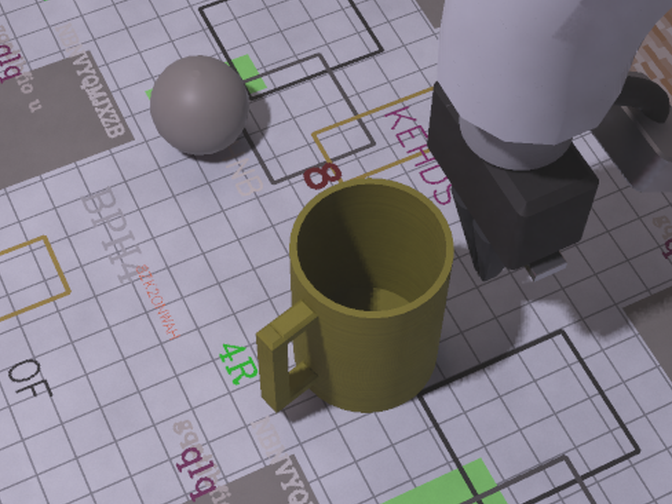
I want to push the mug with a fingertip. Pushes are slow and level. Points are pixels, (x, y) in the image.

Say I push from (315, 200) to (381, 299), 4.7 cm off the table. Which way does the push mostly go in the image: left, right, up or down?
down

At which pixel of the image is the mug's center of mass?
(358, 313)

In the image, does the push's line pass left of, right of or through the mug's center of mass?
Right of it

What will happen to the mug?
It slides, and turns clockwise by about 15° (seen from above).
